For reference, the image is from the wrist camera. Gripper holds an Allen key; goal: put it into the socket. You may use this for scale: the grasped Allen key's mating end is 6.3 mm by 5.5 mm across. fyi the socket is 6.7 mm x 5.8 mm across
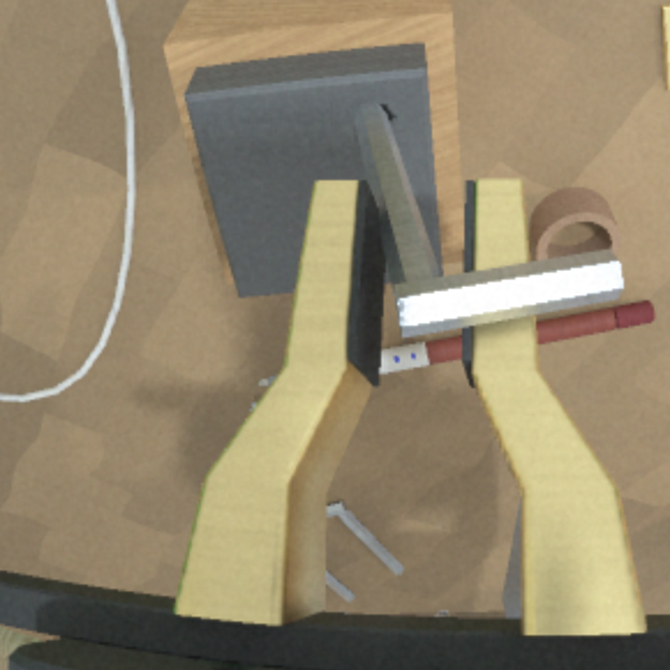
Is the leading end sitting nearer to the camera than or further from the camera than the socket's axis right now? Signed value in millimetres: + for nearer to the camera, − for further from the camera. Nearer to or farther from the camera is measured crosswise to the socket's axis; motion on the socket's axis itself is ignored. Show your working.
Leading end at (370, 115), socket at (376, 120)
Gap along the axis ≈ 2.1 mm
Pushed straight in, it lands at (370, 110)
Its miss has a component of 9.8 px nearer to the camera
Scale that way ≈ 4.51 px/mm
Offset = 9.8 / 4.51 = 2.2 mm
Answer: 2.2
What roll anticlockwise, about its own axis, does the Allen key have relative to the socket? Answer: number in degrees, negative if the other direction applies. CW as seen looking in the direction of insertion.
0
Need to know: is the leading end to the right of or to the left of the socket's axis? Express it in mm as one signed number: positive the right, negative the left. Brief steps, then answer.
Leading end at (370, 115), socket at (376, 120)
Gap along the axis ≈ 2.1 mm
Pushed straight in, it lands at (370, 110)
Its miss has a component of 6.7 px to the left
Scale that way ≈ 5.15 px/mm
Offset = 6.7 / 5.15 = 1.3 mm
Answer: -1.3
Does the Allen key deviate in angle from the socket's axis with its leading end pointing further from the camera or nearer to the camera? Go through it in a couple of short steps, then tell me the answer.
Leading end at (370, 115)
50 mm back along its center line: (404, 238)
If it were straight, that would be at (369, 288)
The difference has a component of 46.2 px nearer to the camera
At about 5.62 px/mm, that's 46.2 / 5.62 = 8.2 mm
Its tail end leans asin(8.2 / 50) = 9° that way, so its leading end points further from the camera
Answer: further
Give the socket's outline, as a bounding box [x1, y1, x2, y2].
[360, 106, 393, 133]
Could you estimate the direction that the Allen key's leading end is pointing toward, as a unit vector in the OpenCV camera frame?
[-0.25, -0.50, 0.83]
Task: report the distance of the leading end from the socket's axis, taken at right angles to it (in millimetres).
2.5 mm
